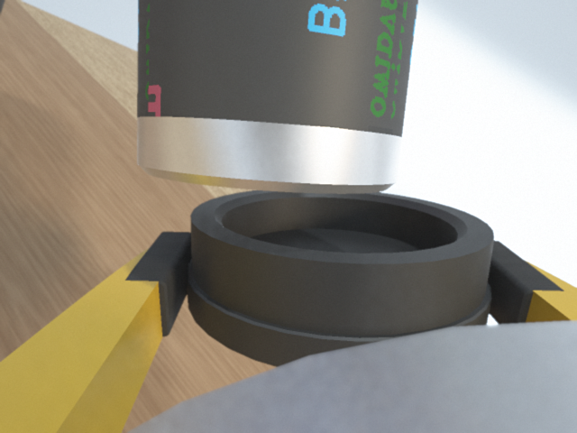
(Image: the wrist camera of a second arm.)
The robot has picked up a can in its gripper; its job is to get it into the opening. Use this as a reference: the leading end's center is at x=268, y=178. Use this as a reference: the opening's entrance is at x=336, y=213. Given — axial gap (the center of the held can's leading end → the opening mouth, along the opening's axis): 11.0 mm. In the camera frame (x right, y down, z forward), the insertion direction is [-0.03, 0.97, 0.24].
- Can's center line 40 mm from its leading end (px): x=279, y=9
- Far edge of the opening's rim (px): x=330, y=192
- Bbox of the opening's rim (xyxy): [221, 191, 458, 250]
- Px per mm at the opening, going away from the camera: 0.9
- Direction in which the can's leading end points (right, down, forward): [-0.07, 0.98, 0.17]
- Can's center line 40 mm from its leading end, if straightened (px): x=272, y=5
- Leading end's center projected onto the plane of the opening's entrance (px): x=268, y=219

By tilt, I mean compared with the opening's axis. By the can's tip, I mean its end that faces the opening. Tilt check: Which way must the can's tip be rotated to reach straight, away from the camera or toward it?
The tip must be rotated 4° away from the camera.

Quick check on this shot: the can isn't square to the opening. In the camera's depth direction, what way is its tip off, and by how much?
Toward the camera, 4°

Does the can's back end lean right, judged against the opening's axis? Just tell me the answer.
Yes

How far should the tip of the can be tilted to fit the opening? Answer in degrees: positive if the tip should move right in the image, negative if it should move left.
+2°

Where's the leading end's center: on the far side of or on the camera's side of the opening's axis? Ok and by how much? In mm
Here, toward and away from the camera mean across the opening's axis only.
Camera's side, 11 mm

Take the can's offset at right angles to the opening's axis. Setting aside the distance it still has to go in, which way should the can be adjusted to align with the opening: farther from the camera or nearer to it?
Farther
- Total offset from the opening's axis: 21 mm
